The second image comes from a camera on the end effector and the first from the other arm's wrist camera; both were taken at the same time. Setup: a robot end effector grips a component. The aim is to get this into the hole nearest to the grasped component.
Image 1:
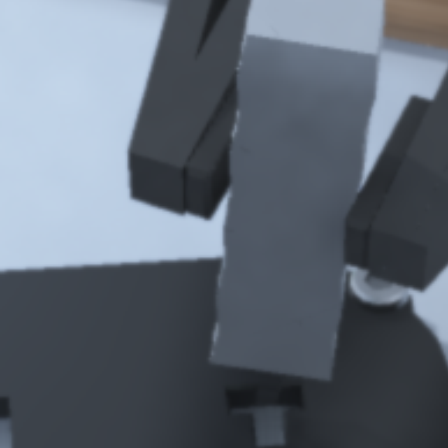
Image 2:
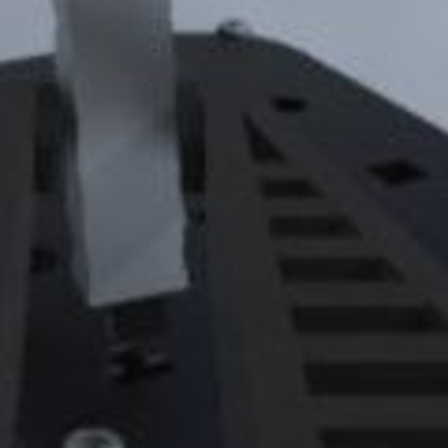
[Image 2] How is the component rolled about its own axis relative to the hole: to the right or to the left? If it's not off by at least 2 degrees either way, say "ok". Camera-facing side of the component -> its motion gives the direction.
Left
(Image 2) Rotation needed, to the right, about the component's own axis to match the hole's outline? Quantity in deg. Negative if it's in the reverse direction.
12
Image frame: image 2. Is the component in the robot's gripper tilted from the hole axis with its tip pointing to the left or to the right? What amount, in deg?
4 degrees right
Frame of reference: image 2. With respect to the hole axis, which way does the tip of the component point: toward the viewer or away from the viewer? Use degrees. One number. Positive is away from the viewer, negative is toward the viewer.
2
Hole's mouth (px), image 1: [268, 414]
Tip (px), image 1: [269, 381]
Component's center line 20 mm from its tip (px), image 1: [290, 221]
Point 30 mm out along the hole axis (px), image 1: [269, 173]
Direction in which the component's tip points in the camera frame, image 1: [-0.15, 0.58, 0.80]
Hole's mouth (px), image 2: [133, 362]
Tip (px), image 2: [132, 325]
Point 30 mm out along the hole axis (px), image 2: [136, 95]
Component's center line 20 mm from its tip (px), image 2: [120, 151]
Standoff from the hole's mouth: 4.5 mm
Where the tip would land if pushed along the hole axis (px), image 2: [132, 362]
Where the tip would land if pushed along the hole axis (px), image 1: [269, 413]
